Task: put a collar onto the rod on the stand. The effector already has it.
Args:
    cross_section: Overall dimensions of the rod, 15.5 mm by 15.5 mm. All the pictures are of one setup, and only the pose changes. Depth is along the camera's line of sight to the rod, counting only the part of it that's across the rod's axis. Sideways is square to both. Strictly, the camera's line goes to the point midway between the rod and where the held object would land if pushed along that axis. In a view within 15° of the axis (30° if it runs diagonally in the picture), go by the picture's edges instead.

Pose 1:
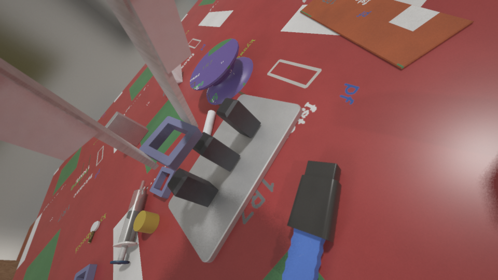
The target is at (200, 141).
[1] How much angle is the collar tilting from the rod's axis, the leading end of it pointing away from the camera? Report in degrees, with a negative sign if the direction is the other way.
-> 18
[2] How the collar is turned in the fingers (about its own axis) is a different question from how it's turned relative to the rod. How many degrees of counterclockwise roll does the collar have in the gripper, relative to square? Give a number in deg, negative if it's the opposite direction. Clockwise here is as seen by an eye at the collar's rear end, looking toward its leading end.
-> 9
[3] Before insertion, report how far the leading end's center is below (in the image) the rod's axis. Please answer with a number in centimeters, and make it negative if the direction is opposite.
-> 1.07
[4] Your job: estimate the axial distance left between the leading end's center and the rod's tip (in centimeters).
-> 1.50 cm

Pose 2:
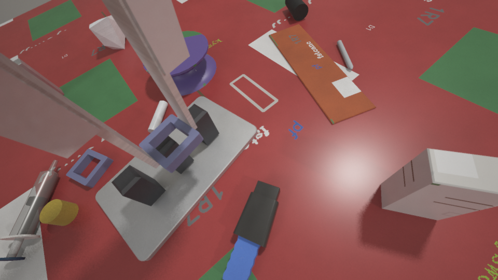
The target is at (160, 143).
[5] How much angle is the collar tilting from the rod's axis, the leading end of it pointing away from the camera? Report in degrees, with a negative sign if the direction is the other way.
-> 0
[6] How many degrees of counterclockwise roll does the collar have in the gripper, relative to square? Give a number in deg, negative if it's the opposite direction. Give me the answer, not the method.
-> 1
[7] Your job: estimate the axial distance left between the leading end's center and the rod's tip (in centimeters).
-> 0.50 cm

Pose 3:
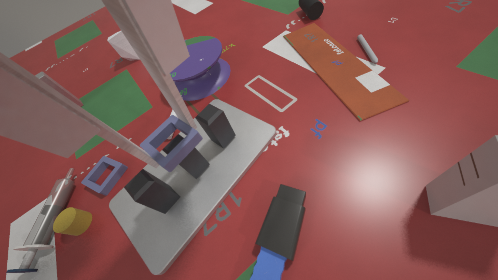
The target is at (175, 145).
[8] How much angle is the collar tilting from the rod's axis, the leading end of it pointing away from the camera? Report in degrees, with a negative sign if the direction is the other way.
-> 0
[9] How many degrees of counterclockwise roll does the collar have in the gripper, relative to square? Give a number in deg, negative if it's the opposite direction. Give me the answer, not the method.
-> 0
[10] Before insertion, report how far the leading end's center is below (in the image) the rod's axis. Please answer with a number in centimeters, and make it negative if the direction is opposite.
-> 0.00
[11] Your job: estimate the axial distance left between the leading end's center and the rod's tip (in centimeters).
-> 0.05 cm
